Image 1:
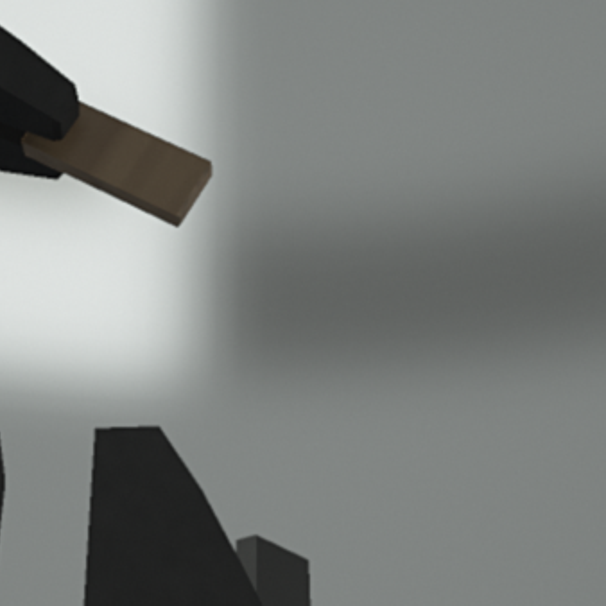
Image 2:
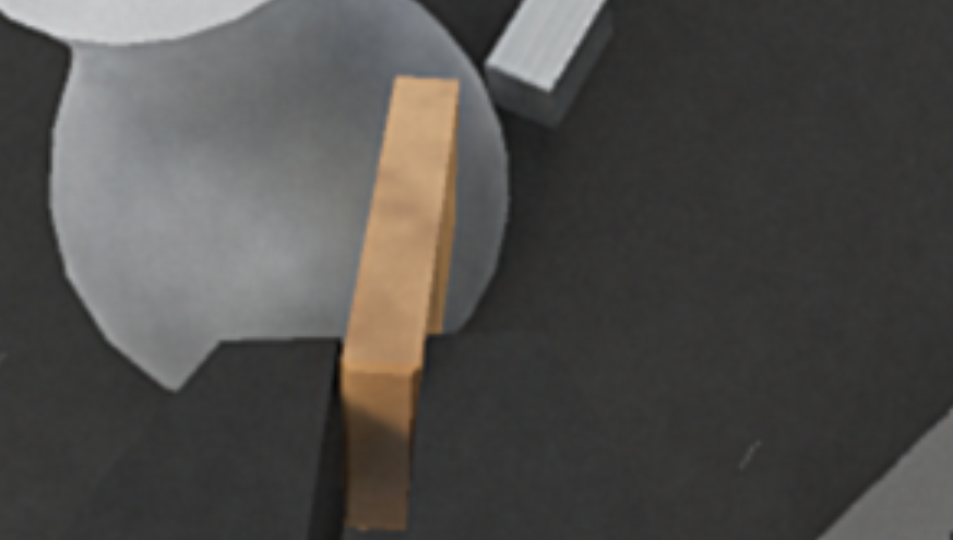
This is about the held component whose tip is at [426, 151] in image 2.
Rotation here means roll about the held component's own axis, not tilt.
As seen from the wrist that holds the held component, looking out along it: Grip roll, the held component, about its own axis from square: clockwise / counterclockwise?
clockwise
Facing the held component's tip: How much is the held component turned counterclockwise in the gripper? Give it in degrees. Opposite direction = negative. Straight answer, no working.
5
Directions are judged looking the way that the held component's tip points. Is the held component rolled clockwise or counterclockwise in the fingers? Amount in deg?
clockwise, 5°
